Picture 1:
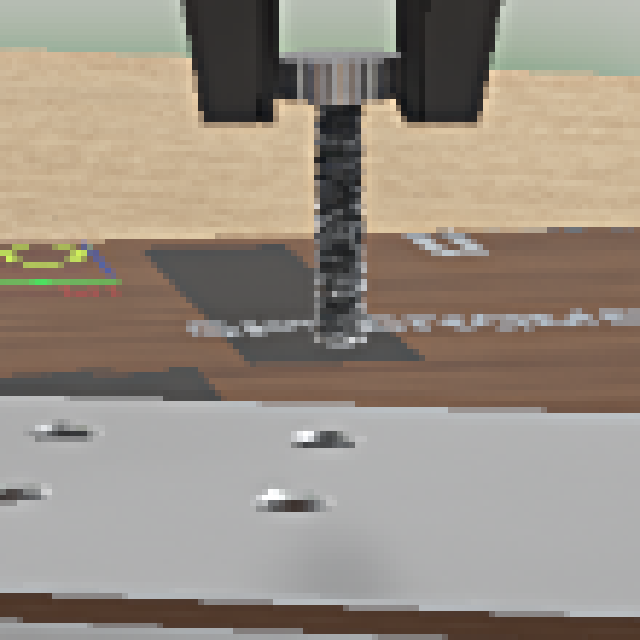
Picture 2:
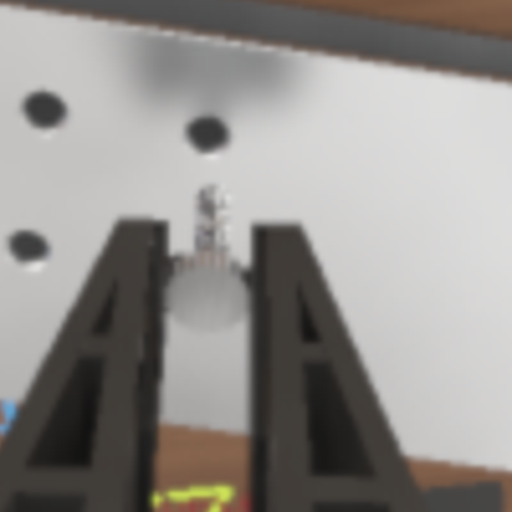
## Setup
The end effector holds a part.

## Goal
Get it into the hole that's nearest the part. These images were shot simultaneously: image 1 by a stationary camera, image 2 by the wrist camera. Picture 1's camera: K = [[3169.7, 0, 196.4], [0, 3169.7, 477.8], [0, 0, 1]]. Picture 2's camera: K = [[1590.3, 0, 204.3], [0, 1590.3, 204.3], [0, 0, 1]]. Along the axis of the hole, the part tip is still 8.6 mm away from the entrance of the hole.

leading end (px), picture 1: (339, 340)
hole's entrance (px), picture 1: (324, 439)
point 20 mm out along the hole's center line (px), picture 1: (326, 185)
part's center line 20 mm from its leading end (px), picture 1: (338, 79)
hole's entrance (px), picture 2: (207, 137)
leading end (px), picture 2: (213, 197)
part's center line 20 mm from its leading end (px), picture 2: (207, 290)
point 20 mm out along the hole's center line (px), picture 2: (203, 221)
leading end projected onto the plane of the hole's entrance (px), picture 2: (214, 162)
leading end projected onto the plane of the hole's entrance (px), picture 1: (338, 449)
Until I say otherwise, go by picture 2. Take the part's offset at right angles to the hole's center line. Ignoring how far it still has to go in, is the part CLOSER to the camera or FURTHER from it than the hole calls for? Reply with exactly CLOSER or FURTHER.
FURTHER
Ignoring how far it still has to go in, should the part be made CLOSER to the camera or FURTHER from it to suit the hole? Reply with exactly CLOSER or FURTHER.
CLOSER
